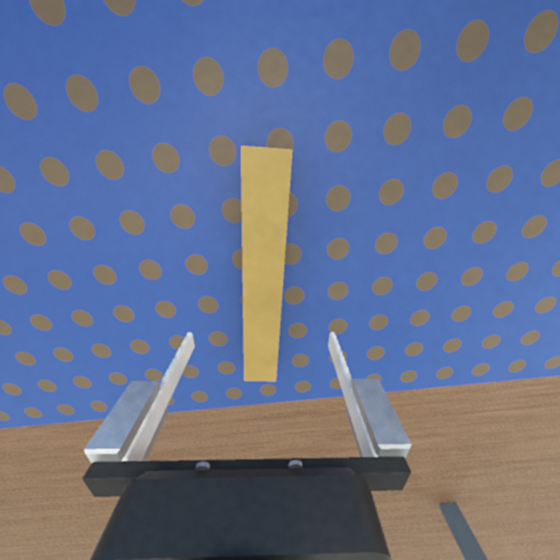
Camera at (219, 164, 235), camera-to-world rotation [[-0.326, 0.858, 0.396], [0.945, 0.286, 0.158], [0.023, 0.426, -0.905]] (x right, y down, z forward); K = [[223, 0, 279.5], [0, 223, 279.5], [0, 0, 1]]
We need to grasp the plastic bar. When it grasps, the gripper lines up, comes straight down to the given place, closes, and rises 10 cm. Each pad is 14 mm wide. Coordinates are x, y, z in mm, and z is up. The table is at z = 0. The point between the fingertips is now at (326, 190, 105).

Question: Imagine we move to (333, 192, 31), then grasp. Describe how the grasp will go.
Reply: The fingers miss it, and close on air.

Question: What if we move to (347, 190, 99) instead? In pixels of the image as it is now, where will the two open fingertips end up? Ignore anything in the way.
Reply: (191, 354) and (316, 354)

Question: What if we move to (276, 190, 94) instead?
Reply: (211, 273) and (354, 274)
